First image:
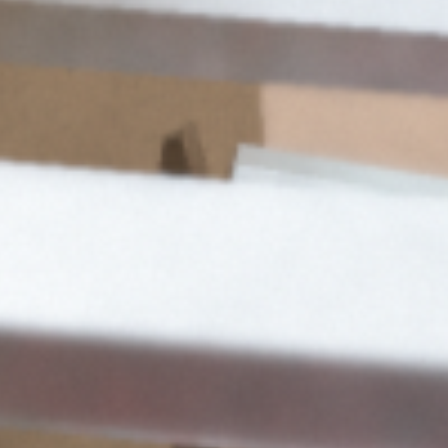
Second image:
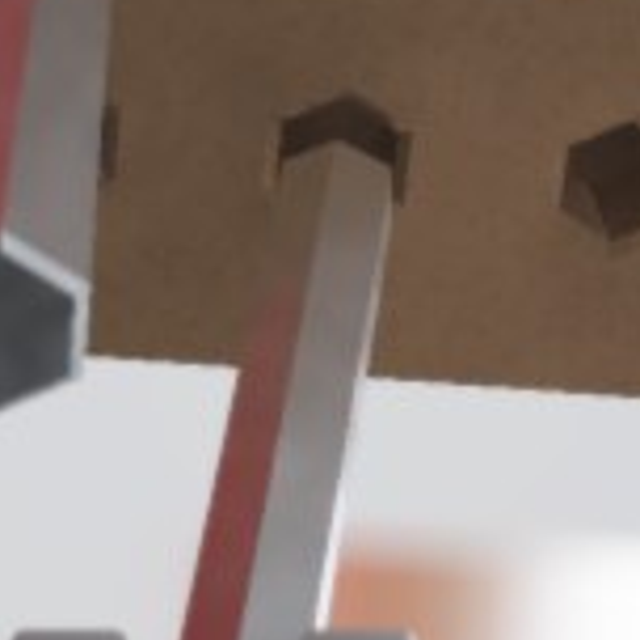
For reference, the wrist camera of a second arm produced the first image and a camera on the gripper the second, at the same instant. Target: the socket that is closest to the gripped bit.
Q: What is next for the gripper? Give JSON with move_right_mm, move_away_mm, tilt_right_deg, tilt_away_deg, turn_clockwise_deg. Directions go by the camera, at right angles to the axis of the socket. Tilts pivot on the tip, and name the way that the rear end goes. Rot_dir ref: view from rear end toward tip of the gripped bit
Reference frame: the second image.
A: {"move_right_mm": 0.0, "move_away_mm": -0.2, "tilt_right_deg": 12, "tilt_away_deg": -14, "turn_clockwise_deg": 7}
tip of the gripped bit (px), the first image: (224, 203)
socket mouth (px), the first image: (182, 200)
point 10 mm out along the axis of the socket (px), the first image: (349, 215)
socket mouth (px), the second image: (337, 163)
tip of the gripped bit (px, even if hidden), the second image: (339, 184)
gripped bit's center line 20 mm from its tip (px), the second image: (291, 435)
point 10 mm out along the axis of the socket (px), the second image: (346, 239)
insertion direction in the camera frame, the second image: [-0.06, -0.47, 0.88]
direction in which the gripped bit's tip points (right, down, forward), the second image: [0.11, -0.68, 0.72]
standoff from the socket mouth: 2 mm
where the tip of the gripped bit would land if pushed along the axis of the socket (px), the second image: (336, 166)
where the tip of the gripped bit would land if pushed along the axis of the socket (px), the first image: (183, 200)
